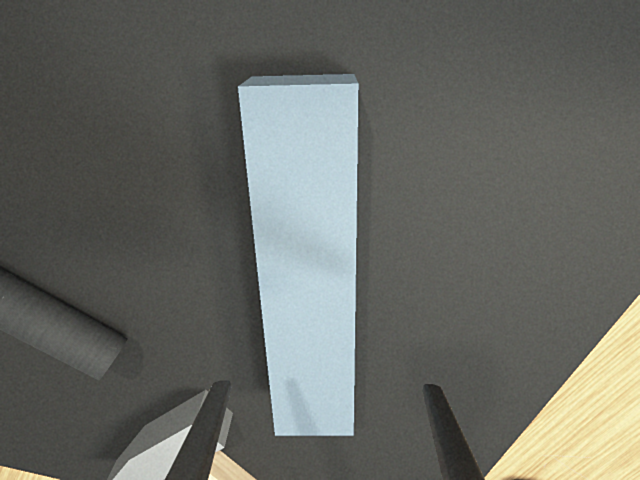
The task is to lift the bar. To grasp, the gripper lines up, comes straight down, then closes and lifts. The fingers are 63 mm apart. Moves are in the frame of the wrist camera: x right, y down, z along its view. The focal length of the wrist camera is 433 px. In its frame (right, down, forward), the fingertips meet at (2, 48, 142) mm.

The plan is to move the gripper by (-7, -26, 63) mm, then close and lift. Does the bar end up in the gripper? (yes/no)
yes

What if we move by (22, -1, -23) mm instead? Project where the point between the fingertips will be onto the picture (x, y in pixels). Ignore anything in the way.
(408, 412)

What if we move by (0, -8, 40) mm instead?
(325, 334)

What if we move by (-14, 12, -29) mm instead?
(274, 471)

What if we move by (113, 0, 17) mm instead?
(634, 371)

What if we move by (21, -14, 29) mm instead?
(379, 325)

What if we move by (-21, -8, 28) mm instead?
(271, 343)

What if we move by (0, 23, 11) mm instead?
(326, 441)

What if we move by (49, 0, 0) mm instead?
(476, 386)
